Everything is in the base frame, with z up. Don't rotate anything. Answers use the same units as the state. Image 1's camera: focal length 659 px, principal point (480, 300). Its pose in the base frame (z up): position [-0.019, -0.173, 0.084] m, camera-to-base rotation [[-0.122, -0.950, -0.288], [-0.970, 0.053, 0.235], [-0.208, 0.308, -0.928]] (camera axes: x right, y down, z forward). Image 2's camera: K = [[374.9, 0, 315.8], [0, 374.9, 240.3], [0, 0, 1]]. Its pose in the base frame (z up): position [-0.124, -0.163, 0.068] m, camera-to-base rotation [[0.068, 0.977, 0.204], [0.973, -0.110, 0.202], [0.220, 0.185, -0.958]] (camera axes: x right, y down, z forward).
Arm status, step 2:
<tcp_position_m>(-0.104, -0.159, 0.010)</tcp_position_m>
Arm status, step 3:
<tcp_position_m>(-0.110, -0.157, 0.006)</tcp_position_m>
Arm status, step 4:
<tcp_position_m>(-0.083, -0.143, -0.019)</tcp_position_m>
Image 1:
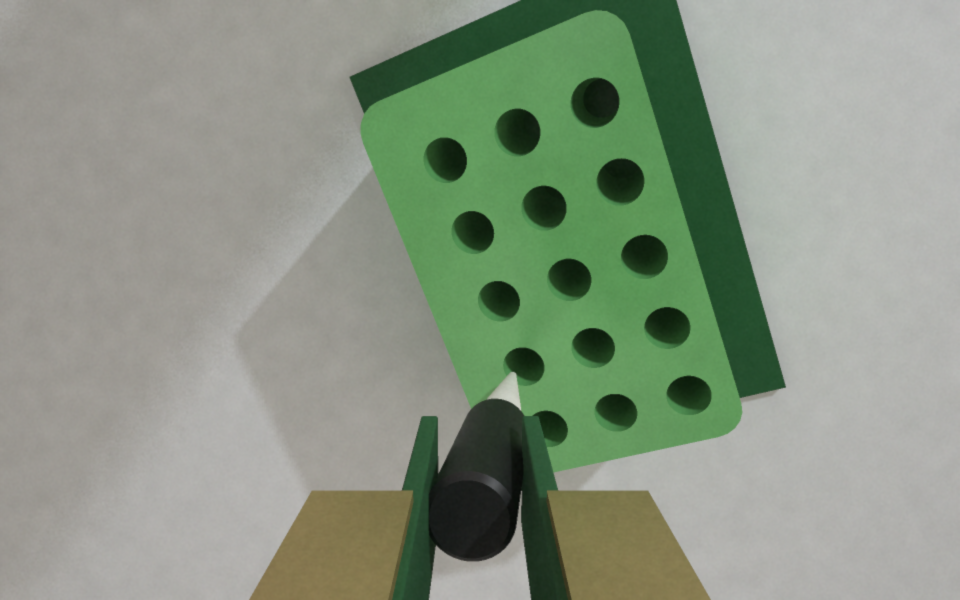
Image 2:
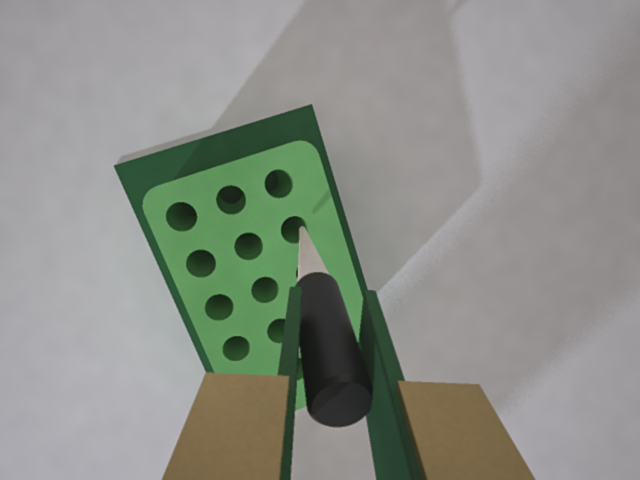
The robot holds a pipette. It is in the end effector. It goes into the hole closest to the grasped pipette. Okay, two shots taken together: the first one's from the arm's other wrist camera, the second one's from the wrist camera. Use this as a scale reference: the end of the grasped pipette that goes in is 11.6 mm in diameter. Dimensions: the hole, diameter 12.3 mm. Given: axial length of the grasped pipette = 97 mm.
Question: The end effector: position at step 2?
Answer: (-0.104, -0.159, 0.010)

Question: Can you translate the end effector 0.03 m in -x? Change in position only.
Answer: (-0.030, 0.000, 0.000)

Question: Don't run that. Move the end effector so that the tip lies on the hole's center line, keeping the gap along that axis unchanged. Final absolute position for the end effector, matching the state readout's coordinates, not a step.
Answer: (-0.082, -0.146, -0.019)
